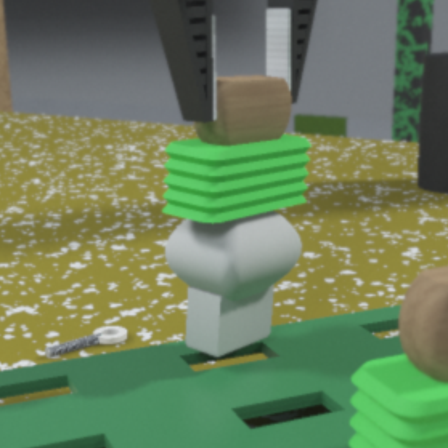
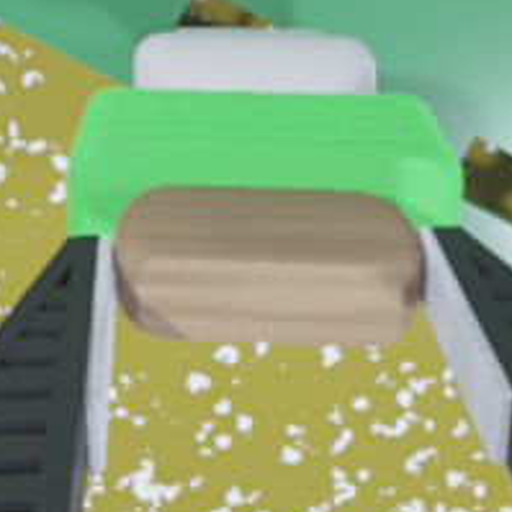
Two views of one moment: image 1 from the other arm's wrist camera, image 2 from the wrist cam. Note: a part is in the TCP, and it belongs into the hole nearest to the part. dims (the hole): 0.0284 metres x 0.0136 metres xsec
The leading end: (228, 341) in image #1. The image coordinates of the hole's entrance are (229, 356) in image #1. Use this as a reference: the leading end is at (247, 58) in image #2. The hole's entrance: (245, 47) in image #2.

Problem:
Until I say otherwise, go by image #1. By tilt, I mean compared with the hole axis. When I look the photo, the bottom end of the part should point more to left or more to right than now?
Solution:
right

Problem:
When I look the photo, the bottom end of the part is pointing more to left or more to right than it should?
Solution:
left

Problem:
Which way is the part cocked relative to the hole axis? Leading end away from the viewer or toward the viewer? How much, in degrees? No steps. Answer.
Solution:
toward, 1 degree

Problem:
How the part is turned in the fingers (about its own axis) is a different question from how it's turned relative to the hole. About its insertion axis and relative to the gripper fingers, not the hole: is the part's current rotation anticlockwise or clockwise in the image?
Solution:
clockwise

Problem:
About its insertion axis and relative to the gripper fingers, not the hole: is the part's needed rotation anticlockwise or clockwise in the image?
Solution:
anticlockwise

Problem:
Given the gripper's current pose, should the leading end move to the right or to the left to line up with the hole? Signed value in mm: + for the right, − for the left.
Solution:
0

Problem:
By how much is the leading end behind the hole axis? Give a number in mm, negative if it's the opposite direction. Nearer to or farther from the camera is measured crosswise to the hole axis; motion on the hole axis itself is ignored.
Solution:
0

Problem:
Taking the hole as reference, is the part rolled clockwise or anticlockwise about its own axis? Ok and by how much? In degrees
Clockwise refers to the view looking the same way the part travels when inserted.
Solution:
anticlockwise, 30 degrees

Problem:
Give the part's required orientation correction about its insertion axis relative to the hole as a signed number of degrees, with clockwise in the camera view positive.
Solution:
30°
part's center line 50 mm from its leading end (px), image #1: (238, 182)
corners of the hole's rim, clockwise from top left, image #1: (179, 355), (262, 341), (280, 356), (194, 371)
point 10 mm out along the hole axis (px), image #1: (229, 326)
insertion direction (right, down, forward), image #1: [0.02, 0.94, 0.35]
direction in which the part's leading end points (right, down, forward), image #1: [-0.06, 0.94, 0.33]
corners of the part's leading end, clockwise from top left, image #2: (179, 27), (316, 30), (314, 89), (179, 85)
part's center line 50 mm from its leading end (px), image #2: (257, 177)
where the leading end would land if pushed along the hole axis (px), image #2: (244, 49)
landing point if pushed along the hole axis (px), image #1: (228, 355)
